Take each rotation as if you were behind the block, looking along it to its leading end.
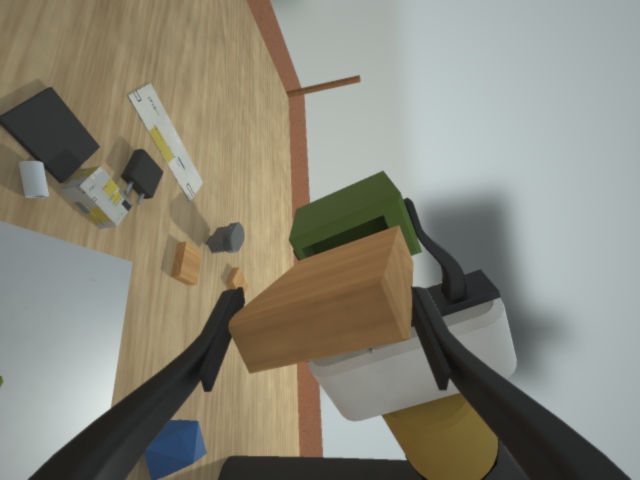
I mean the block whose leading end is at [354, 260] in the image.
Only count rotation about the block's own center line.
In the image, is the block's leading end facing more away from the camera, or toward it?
away
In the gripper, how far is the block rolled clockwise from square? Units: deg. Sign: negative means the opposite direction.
-23
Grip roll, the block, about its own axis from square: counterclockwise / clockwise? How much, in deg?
counterclockwise, 23°
